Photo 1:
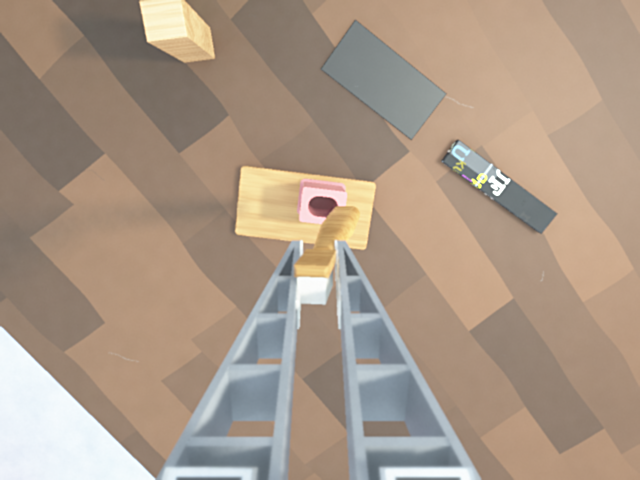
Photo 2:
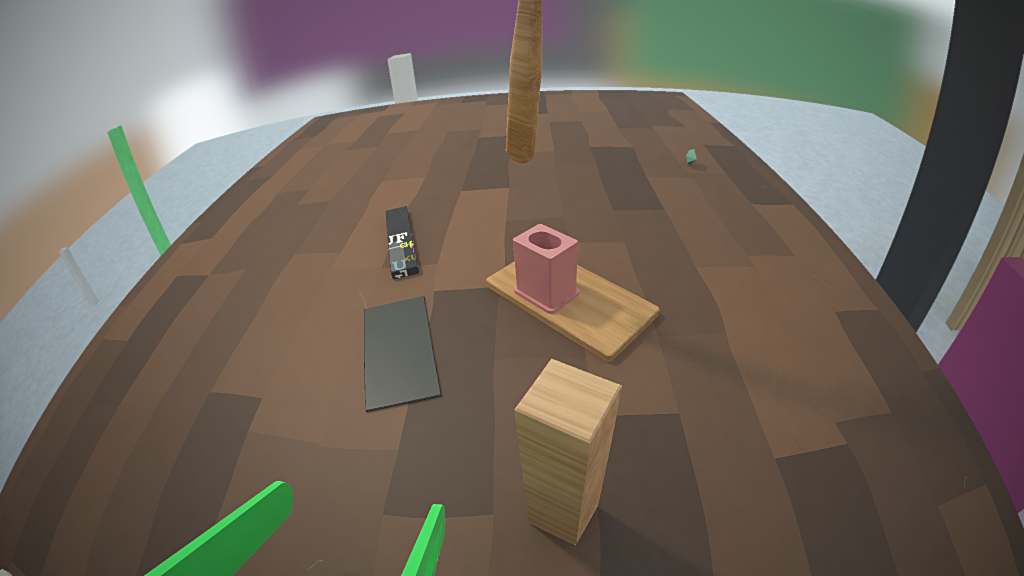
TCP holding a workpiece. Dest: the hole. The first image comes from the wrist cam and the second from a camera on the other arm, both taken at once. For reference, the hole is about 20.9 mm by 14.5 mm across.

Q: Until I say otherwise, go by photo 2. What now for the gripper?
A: Tilt the workpiece's back end 7° left and 7° away from the camera, pivoting on its leading end. Roll it 8° clockwise, as seen from its back end. Shift the workpiece 0.012 m right and 0.004 m towards the camera. Then push it straight in.
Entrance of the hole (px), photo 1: (323, 206)
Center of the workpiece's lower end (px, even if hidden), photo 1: (346, 213)
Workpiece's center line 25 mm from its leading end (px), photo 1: (342, 219)
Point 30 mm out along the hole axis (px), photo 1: (325, 214)
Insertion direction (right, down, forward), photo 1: [-0.03, -0.23, 0.97]
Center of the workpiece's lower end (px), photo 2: (519, 159)
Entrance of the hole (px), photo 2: (544, 240)
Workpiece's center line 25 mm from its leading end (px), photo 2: (522, 116)
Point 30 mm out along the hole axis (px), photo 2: (543, 193)
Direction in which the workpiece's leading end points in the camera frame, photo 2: [-0.06, 0.69, 0.72]
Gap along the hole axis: 0.048 m
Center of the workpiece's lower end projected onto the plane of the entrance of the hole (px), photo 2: (524, 237)
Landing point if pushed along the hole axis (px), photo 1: (340, 201)
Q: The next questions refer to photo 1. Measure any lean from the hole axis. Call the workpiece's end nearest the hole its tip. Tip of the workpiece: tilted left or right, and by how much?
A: Right by 10°
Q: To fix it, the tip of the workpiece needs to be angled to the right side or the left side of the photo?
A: It needs to be angled to the left side.
